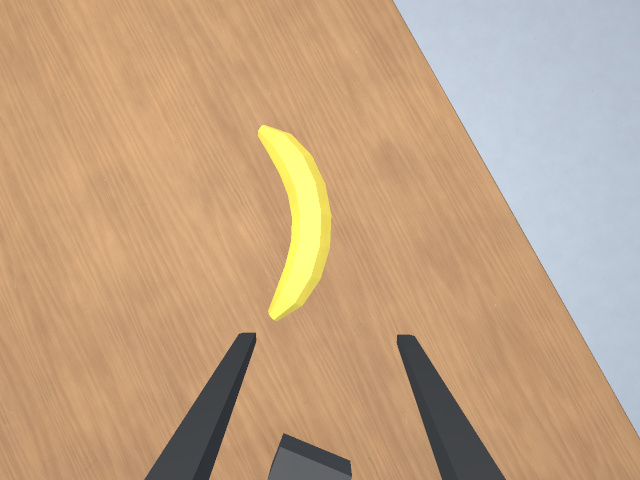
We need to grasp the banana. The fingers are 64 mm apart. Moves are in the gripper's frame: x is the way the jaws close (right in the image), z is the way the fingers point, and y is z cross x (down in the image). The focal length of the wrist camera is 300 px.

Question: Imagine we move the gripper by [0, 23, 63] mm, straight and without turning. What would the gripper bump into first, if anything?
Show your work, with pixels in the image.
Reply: Path of the gripper's tip: [326, 337] to [326, 311]
Height above the table: 108 mm to 41 mm
Nothing is in the way.
Answer: Nothing

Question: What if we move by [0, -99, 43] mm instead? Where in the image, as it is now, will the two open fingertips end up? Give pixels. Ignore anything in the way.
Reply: [263, 114] and [391, 114]

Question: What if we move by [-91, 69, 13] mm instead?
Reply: [109, 425] and [220, 428]

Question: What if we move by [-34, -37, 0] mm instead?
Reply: [171, 260] and [322, 261]

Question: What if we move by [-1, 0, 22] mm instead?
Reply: [263, 311] and [385, 313]
